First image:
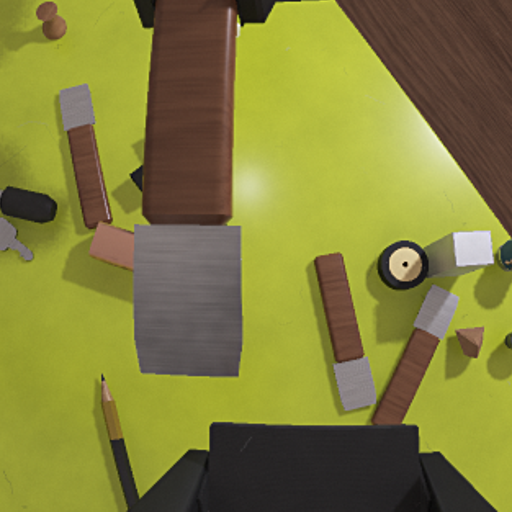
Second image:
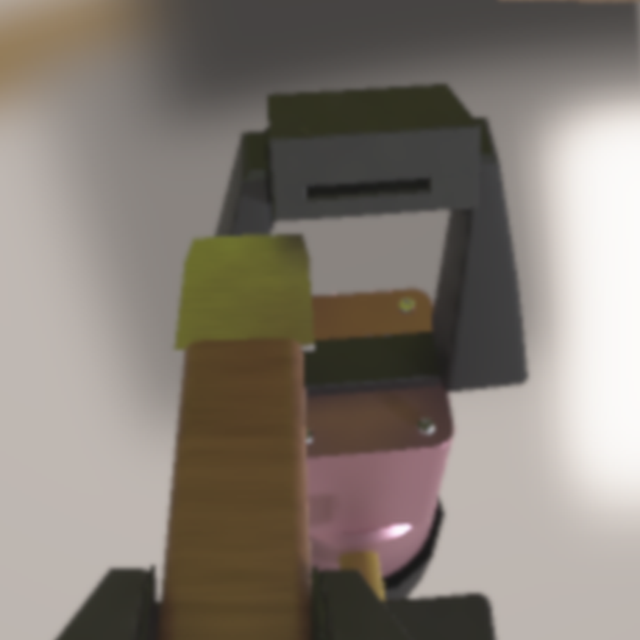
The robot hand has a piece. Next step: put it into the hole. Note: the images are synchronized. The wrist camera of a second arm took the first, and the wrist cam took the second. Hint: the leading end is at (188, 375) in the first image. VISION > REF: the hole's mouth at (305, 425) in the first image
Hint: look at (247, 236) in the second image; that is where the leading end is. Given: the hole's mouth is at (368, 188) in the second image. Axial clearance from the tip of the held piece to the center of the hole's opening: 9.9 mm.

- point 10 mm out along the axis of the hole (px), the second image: (373, 206)
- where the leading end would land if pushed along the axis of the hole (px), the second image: (248, 218)
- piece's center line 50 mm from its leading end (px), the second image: (241, 423)
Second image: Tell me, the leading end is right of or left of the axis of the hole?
left
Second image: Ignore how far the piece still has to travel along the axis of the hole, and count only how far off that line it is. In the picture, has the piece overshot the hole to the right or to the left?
It has overshot to the left.
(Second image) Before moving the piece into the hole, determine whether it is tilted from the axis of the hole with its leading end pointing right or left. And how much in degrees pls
right, 3°
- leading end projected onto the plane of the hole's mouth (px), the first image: (186, 420)
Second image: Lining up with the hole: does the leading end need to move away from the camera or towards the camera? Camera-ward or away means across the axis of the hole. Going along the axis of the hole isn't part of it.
towards
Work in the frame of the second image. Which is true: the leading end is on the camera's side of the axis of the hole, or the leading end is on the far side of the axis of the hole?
far side
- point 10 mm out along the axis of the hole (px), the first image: (305, 381)
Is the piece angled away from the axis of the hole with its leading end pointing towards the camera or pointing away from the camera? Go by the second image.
towards
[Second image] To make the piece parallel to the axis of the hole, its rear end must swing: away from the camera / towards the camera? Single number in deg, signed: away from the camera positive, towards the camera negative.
-14
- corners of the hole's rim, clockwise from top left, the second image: (306, 187), (428, 178), (428, 190), (306, 198)
